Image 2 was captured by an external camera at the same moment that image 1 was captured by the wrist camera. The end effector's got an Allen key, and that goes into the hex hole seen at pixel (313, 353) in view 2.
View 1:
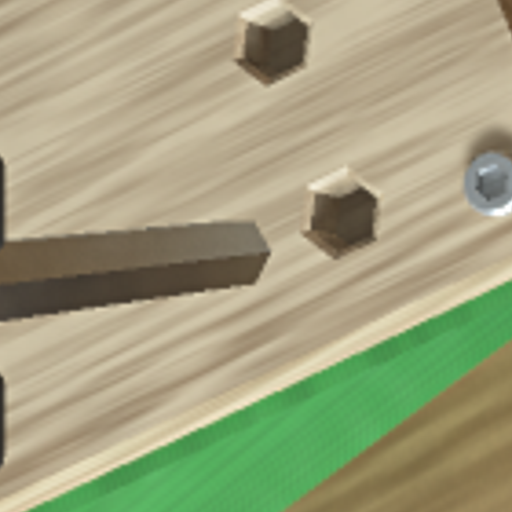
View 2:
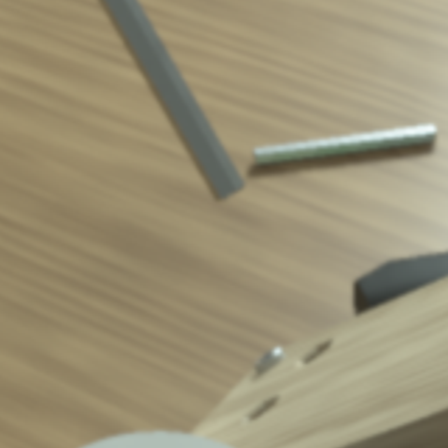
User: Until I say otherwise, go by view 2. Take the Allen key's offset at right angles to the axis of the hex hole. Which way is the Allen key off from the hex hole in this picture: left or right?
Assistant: right

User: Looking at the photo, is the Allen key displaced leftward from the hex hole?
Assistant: No

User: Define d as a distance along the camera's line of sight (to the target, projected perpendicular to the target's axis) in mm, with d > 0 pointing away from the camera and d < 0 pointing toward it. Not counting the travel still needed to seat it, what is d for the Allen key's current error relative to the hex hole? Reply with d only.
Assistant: 4.1

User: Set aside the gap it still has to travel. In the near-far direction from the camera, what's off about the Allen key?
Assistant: It's too far from the camera.

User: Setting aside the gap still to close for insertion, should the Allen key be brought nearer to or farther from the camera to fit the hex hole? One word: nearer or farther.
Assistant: nearer

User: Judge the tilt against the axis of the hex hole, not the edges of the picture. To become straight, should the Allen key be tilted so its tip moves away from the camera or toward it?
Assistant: It should be tilted so its tip moves away from the camera.

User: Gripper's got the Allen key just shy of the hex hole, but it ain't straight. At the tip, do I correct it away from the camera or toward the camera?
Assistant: Away

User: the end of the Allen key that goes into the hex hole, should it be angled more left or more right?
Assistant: right

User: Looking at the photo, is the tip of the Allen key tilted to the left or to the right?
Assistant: To the left.

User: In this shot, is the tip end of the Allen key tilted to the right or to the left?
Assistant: It's tilted to the left.
